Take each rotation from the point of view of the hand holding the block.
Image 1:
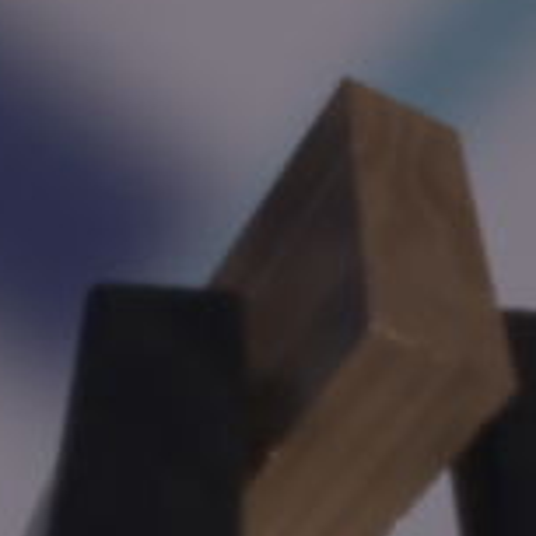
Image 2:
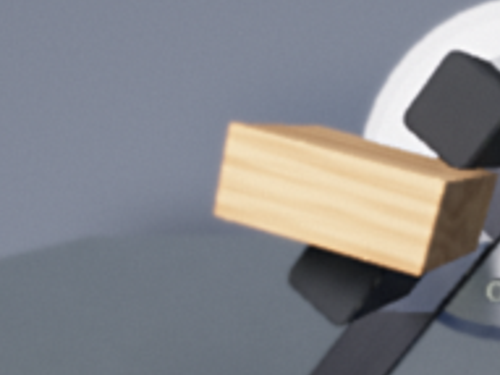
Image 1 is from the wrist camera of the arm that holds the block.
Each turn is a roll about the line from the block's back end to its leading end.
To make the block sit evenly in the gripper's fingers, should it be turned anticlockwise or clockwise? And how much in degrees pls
Anticlockwise, 24.4°
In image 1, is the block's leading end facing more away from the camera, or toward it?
Away
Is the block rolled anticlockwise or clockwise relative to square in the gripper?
Clockwise
